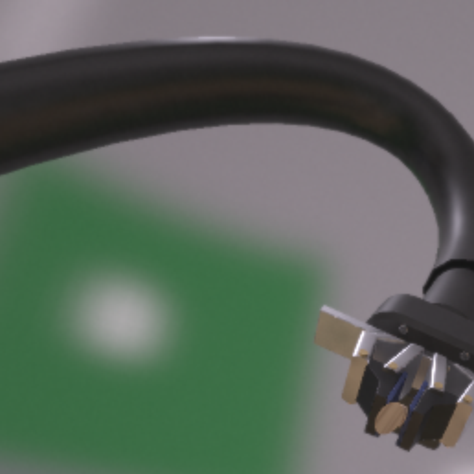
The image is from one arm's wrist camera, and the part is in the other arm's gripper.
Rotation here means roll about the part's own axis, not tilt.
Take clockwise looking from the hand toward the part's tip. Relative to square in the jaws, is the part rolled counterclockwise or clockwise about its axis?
counterclockwise

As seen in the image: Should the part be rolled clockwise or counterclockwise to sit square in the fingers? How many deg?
counterclockwise, 12 deg
